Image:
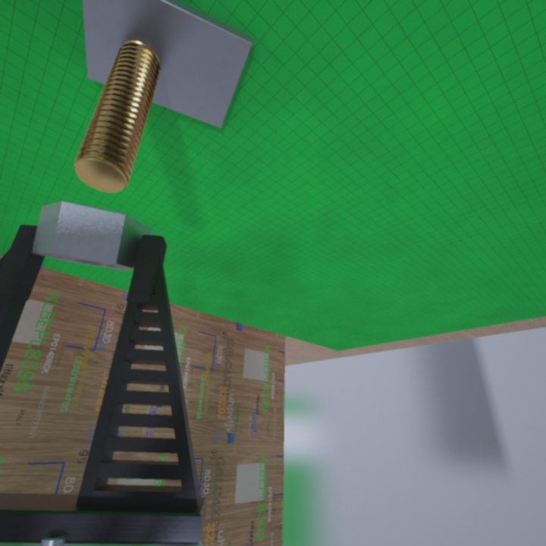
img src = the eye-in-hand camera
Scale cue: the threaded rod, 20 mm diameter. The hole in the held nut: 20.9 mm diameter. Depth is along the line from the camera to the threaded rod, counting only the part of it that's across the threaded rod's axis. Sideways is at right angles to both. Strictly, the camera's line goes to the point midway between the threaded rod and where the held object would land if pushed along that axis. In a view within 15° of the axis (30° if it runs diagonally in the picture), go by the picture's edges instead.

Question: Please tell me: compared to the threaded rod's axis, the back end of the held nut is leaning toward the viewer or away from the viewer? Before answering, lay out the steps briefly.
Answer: Leading end at [100, 217]
10 mm back along its center line: [95, 244]
If it were straight, that would be at [92, 240]
The difference has a component of 4.0 px away from the viewer
At about 1.22 px/mm, that's 4.0 / 1.22 = 3.3 mm
Its back end leans asin(3.3 / 10) = 19° that way, so its leading end points toward the viewer
Answer: away
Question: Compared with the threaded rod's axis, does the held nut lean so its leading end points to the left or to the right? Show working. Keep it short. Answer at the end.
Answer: Leading end at [100, 217]
10 mm back along its center line: [95, 244]
If it were straight, that would be at [92, 240]
The difference has a component of 3.1 px to the right
At about 3.14 px/mm, that's 3.1 / 3.14 = 1.0 mm
Its back end leans asin(1.0 / 10) = 6° that way, so its leading end points to the left
Answer: left
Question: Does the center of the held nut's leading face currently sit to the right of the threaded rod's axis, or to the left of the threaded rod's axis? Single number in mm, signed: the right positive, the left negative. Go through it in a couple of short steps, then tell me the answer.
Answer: Leading end at [100, 217], threaded rod at [101, 177]
Gap along the axis ≈ 17.6 mm
Pushed straight on, it lands at [111, 181]
Its miss has a component of 11.6 px to the right
Scale that way ≈ 2.93 px/mm
Offset = 11.6 / 2.93 = 4.0 mm
Answer: 4.0
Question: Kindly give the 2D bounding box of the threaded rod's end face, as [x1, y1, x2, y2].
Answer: [74, 159, 125, 192]
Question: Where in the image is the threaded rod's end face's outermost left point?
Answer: [74, 167]
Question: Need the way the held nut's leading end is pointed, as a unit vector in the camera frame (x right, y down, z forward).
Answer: [0.13, -0.98, 0.11]
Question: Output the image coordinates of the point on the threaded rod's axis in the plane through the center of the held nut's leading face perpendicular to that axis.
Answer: [88, 214]
